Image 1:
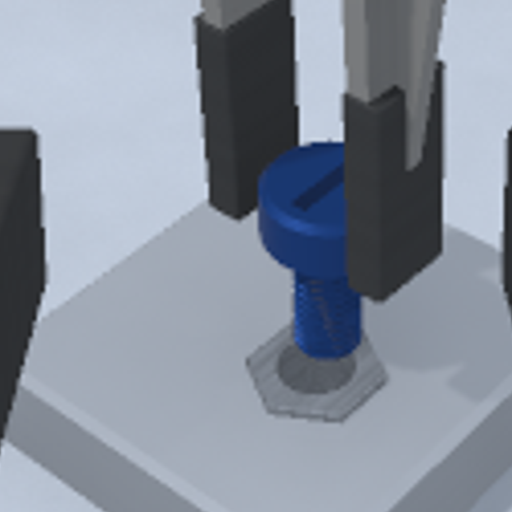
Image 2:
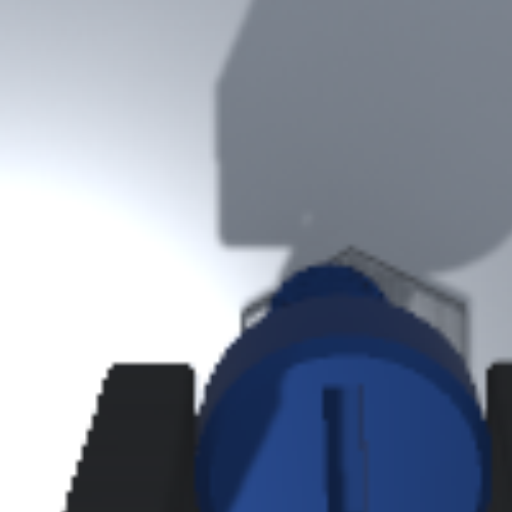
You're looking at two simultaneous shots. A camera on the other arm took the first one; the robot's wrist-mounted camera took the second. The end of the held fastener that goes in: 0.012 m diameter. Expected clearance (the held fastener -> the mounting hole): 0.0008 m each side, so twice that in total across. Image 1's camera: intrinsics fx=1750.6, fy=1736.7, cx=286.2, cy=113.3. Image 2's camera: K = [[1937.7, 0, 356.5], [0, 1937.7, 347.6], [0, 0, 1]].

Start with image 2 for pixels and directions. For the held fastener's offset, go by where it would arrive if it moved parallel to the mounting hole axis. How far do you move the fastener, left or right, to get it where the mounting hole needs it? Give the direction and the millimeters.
2.5 mm right
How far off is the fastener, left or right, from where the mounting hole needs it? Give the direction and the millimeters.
2.5 mm left
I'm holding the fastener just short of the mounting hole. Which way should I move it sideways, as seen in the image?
Right.
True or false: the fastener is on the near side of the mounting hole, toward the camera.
True
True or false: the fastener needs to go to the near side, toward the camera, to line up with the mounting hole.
False
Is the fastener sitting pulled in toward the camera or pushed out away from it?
Pulled in toward the camera, 5.8 mm.
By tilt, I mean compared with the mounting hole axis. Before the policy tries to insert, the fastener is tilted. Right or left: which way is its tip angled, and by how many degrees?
Left, 3 degrees
